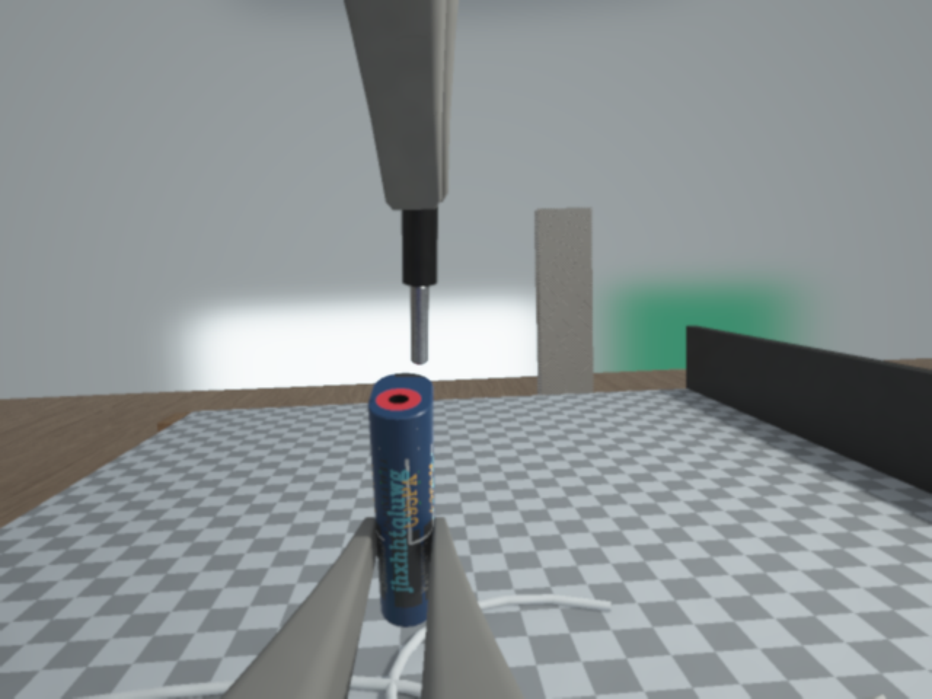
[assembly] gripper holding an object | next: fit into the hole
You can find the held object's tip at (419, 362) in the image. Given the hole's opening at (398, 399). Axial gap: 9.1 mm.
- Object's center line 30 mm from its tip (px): (419, 223)
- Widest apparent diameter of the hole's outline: 21 px
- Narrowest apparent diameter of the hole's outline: 10 px
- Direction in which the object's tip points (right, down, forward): [-0.02, 0.94, 0.35]
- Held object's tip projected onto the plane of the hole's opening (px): (420, 400)
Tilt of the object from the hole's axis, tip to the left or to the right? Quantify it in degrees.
Left, 1.5 degrees
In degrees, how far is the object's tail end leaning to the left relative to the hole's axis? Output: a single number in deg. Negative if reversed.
-1.5
